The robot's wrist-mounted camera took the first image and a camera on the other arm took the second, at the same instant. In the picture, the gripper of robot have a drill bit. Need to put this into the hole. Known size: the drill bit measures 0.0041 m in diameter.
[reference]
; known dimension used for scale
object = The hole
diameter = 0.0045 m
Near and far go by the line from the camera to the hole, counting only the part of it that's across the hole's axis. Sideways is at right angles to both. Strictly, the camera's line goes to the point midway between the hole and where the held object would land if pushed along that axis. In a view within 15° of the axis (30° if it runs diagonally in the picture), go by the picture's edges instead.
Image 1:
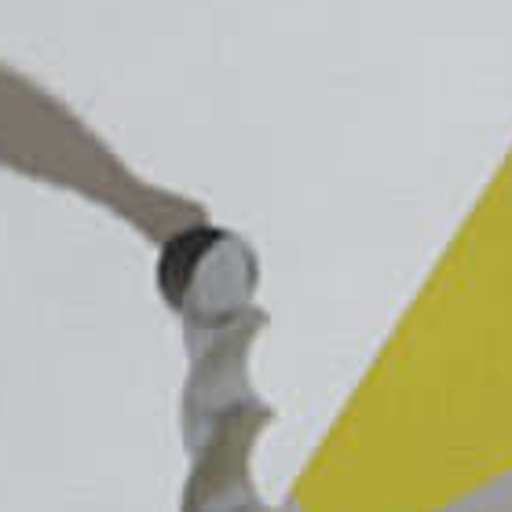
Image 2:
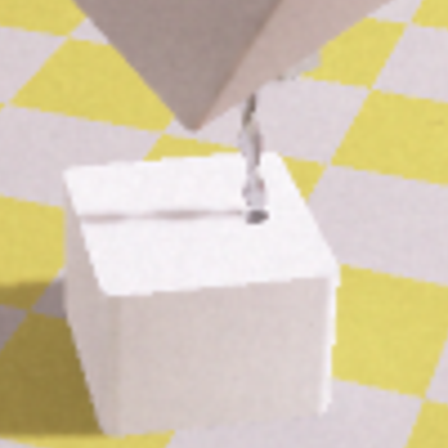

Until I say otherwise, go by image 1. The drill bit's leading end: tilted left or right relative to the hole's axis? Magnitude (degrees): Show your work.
Leading end at (226, 276)
20 mm back along its center line: (228, 460)
If it were straight, that would be at (312, 452)
The difference has a component of 79.3 px left
At about 24.31 px/mm, that's 79.3 / 24.31 = 3.3 mm
Its back end leans asin(3.3 / 20) = 9° that way, so its leading end points right
Answer: right, 9°

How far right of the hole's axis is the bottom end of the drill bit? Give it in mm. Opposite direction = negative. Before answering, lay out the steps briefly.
Leading end at (226, 276), hole at (204, 273)
Gap along the axis ≈ 1.4 mm
Pushed straight in, it lands at (220, 265)
Its miss has a component of 18.7 px right
Scale that way ≈ 21.65 px/mm
Offset = 18.7 / 21.65 = 0.9 mm
Answer: 0.9
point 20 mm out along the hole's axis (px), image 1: (287, 448)
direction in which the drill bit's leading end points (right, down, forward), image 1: [0.01, -0.45, 0.89]
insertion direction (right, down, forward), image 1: [-0.17, -0.44, 0.88]
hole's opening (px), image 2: (253, 215)
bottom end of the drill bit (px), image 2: (255, 206)
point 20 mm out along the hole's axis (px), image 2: (258, 108)
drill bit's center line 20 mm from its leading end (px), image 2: (246, 107)
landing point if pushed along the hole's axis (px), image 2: (254, 213)

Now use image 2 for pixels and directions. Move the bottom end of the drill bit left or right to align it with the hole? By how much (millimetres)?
left, 0.3 mm
